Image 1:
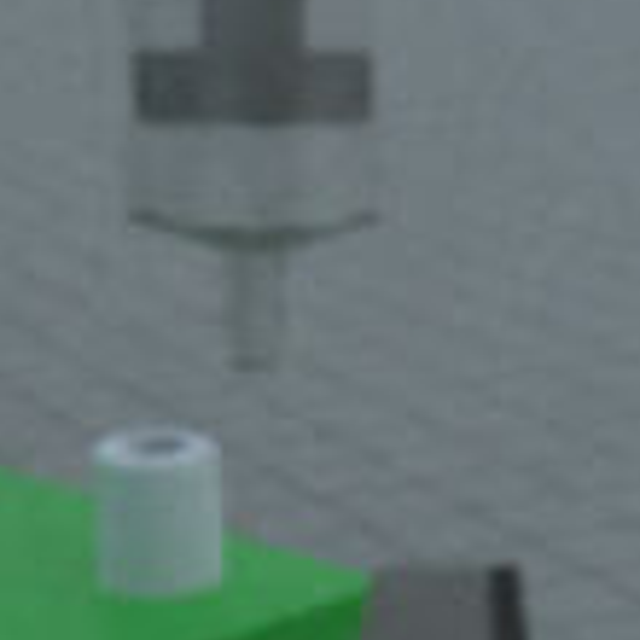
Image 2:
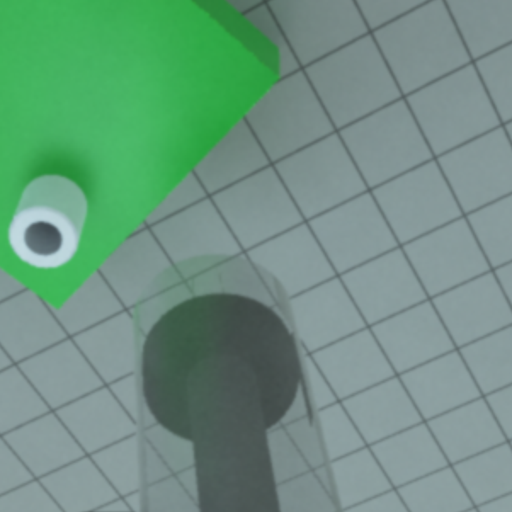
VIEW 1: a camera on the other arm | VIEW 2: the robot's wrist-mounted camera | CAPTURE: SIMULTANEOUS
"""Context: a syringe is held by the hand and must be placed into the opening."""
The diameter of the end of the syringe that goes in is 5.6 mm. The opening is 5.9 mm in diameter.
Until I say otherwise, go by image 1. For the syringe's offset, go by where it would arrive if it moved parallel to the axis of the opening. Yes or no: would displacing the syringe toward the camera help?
Yes

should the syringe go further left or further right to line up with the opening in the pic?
further left

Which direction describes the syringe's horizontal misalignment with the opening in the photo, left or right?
Right

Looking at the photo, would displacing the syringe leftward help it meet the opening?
Yes

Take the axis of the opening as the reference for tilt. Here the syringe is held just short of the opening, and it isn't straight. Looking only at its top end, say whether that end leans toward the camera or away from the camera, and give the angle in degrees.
Away from the camera, 6°

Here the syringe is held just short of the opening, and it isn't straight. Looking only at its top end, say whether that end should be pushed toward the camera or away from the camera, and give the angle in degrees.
Toward the camera, 6°

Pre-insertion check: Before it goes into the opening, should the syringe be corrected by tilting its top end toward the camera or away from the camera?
Its top end should be tilted 6° toward the camera.

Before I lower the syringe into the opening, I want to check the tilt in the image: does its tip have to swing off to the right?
Yes

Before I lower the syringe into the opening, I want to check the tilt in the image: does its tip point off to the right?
No
